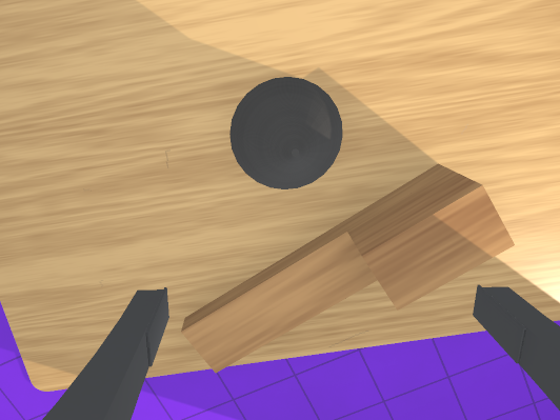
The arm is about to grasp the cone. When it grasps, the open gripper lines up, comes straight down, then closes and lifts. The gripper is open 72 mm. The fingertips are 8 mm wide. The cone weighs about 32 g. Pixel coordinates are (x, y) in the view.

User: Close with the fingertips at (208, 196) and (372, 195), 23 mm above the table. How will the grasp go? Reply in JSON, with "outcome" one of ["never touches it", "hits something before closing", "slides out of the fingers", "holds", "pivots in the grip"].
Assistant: {"outcome": "never touches it"}
